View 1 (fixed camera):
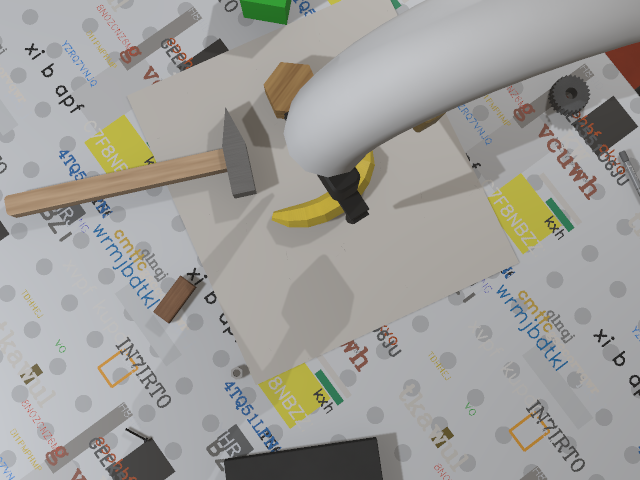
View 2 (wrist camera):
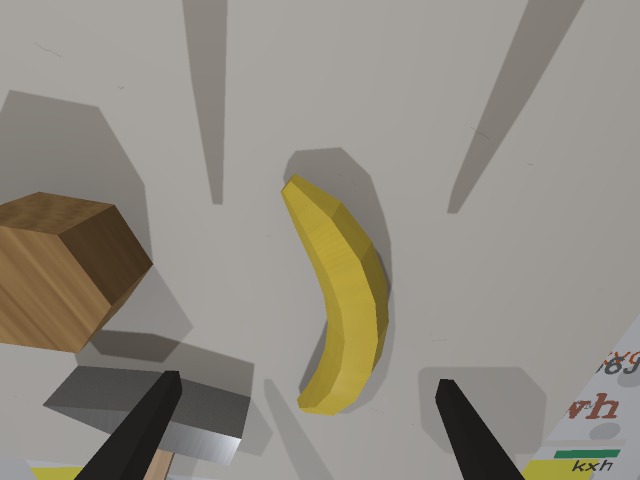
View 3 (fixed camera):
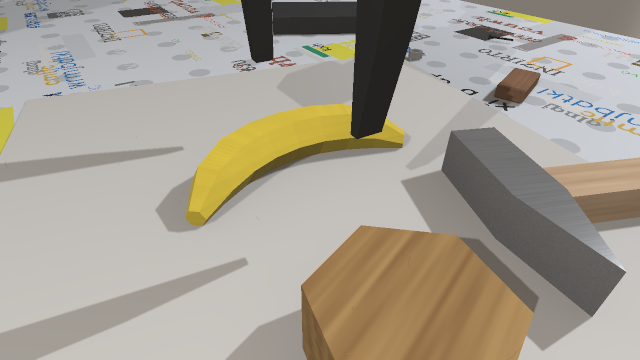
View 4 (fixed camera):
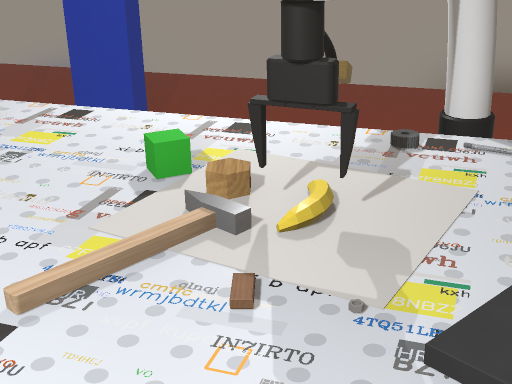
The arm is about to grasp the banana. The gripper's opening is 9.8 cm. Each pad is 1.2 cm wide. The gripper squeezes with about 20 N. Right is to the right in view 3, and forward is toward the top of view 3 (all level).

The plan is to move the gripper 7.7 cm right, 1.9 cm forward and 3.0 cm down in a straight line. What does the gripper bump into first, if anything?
The hammer
